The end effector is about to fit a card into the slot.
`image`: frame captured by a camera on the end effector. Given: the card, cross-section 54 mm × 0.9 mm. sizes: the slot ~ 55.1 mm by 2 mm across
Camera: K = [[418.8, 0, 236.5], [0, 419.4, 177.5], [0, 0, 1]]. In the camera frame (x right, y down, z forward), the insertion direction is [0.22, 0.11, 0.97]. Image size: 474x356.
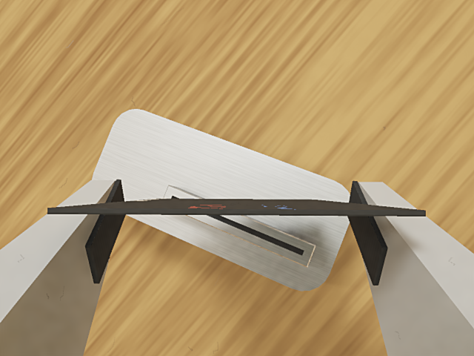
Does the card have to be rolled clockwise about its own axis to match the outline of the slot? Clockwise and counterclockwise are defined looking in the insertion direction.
yes
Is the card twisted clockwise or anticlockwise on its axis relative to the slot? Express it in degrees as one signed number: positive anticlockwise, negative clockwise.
+21
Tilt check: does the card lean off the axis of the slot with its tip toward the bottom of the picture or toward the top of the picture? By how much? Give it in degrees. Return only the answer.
up, 5°
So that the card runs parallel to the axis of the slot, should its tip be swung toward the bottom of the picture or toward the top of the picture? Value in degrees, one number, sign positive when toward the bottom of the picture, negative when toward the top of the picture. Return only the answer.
+5
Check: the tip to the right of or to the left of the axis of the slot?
right
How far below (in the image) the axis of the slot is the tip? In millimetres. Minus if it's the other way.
-8.2
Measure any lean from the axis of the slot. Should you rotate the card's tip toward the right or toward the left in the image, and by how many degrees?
Toward the right, 12°
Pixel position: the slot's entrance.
(234, 224)
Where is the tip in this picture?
(236, 200)
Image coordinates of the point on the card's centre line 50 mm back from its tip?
(236, 204)
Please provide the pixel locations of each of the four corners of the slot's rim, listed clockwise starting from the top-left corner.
(172, 195), (303, 250), (301, 255), (171, 200)
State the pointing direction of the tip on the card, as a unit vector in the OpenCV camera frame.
[0.00, 0.03, 1.00]
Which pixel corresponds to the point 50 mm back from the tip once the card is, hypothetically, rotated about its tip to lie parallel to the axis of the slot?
(190, 186)
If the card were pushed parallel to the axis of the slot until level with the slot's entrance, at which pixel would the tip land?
(244, 202)
